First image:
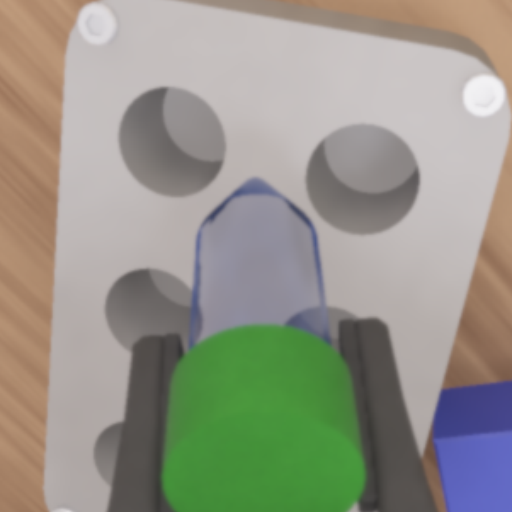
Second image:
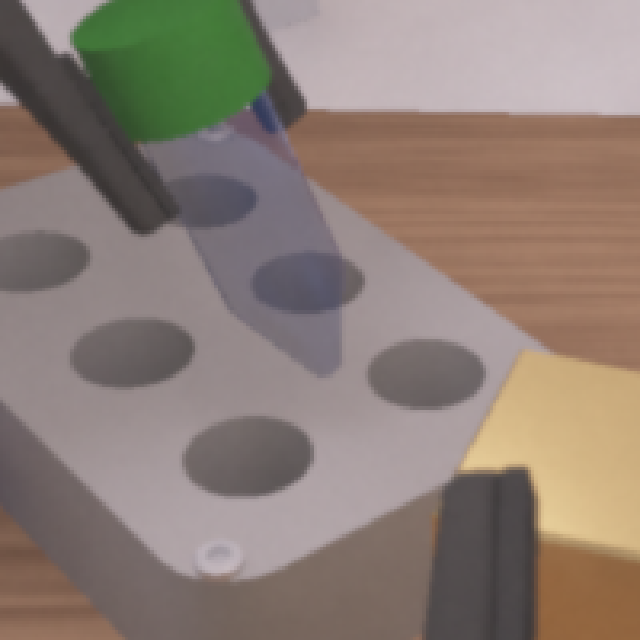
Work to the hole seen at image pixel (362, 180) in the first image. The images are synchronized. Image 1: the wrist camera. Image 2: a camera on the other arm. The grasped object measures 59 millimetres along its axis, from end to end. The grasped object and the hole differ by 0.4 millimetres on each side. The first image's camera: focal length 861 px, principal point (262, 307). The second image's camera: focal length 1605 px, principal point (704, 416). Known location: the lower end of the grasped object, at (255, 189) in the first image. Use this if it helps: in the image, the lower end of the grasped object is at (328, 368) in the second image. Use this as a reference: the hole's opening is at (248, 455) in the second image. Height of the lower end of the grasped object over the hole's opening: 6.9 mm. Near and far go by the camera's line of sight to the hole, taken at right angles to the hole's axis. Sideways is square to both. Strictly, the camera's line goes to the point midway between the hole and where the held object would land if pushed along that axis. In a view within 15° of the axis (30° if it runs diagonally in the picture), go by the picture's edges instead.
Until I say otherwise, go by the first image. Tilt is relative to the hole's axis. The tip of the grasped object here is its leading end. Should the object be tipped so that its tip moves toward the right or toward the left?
Its tip should move toward the right.
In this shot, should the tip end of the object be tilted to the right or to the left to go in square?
It should be tilted to the right.
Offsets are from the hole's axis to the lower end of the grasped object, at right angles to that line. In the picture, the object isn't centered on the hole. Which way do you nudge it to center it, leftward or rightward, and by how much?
Rightward, 14.6 mm
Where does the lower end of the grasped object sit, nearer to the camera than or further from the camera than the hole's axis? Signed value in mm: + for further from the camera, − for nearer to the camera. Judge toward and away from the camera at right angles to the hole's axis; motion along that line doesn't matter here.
7.3
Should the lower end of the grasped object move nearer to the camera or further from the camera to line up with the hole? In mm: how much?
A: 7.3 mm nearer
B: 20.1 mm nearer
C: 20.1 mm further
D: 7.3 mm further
A
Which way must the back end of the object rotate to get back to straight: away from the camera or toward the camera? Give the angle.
Toward the camera, 10°
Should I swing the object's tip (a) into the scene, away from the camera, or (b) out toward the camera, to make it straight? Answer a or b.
a
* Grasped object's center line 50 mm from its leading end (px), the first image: (262, 419)
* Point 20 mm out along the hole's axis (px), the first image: (350, 217)
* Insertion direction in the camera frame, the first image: [0.18, -0.39, 0.90]
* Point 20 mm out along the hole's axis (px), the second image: (237, 345)
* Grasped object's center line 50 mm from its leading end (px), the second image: (180, 72)
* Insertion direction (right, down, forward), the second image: [-0.09, 0.78, 0.62]
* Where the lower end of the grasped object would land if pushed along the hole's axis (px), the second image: (330, 404)
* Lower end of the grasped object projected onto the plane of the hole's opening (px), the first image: (263, 178)
